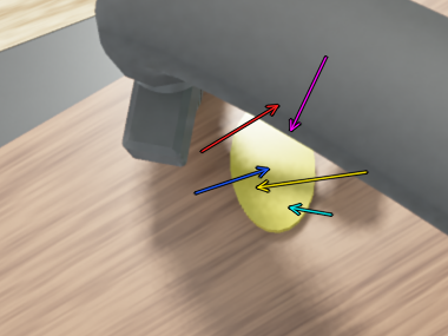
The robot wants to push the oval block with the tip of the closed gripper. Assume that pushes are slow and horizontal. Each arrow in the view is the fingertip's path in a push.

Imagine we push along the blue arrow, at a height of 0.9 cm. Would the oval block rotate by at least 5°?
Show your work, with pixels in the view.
The push goes from (195, 193) to (267, 169).
In the view, it goes mostly right.
The center of mass is at (273, 167).
The push's line passes through the center of mass.
Pushing right, through the center of mass, slides it with almost no turn.
Answer: No.
